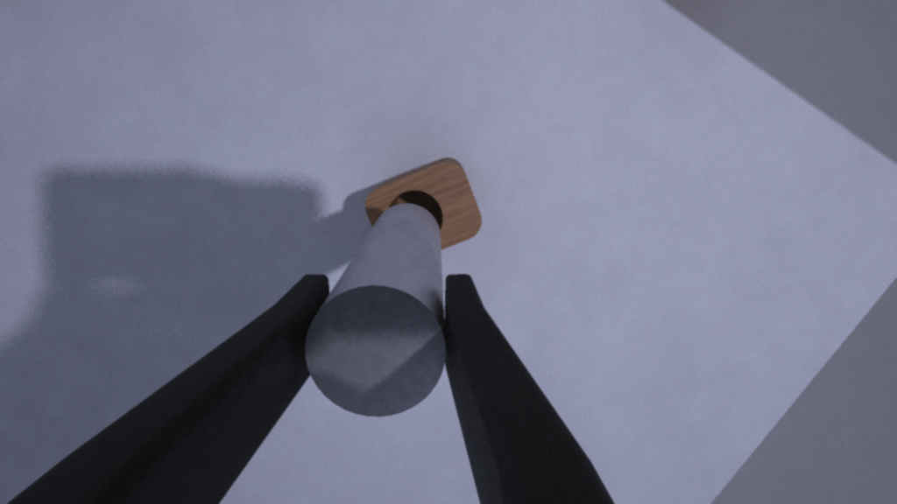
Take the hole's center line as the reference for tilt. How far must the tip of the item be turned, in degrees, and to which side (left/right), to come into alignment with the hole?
2 degrees, right
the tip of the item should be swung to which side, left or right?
right
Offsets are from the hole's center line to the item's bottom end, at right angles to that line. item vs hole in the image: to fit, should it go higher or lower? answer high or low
low
